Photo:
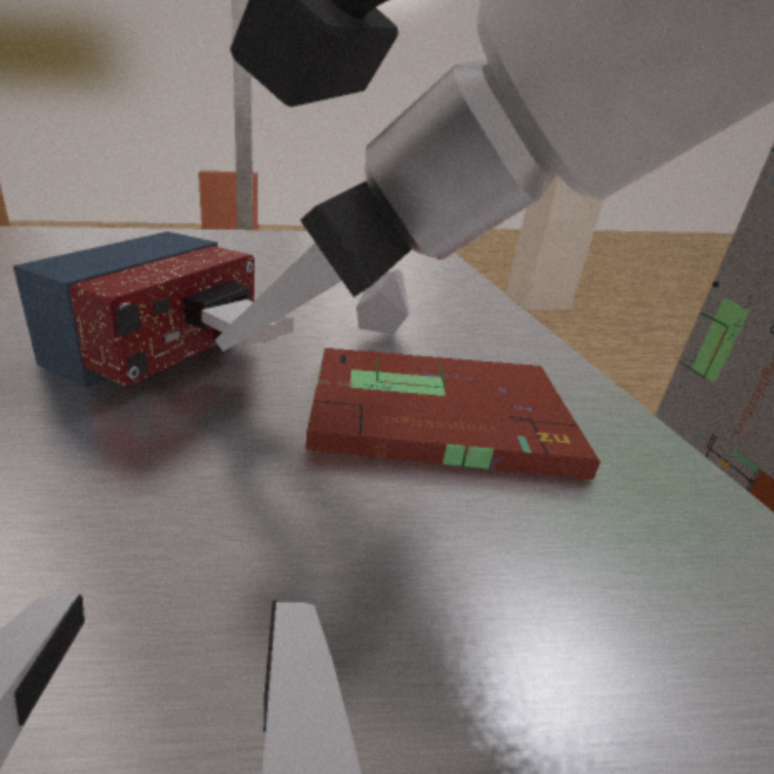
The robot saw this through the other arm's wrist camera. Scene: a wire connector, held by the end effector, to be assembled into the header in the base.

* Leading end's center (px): (225,310)
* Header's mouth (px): (229,307)
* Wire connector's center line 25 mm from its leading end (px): (263,328)
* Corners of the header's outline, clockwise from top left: (209,308), (246,294), (246,306), (210,321)
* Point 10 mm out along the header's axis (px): (246,312)
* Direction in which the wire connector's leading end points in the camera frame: [-0.69, -0.38, 0.61]
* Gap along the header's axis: 4 mm
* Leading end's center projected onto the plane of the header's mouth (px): (217,308)
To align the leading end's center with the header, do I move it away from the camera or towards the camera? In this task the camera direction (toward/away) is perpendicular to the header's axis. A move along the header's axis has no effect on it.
Away
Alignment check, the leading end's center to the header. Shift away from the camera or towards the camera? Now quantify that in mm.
Away, 7 mm
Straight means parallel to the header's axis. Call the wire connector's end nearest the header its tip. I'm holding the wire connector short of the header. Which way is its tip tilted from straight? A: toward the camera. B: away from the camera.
B
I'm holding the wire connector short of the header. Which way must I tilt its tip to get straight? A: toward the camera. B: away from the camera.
A
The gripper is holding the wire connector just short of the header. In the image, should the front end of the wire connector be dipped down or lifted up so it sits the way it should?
down
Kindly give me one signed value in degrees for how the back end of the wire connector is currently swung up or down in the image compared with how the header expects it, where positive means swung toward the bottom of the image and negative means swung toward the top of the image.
+5.8°
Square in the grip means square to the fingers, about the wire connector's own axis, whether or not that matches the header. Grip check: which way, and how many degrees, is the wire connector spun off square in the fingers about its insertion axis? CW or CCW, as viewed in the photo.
CW 7.0°
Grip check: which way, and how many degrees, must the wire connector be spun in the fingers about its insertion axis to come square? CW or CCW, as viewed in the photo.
CCW 7.0°
